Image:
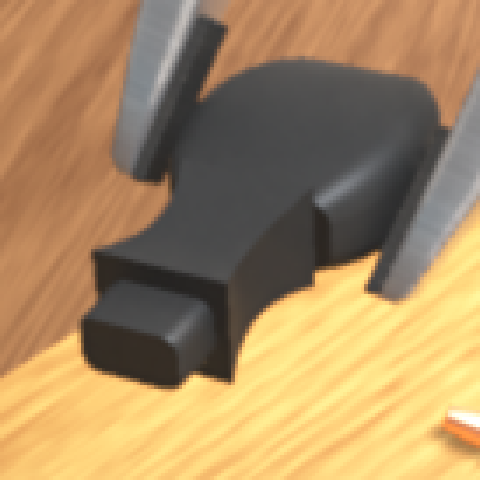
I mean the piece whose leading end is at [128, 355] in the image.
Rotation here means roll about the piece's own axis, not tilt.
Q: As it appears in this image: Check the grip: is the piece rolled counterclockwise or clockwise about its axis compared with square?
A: Counterclockwise
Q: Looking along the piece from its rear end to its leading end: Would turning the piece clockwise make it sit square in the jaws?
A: No
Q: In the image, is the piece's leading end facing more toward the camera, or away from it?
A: Toward
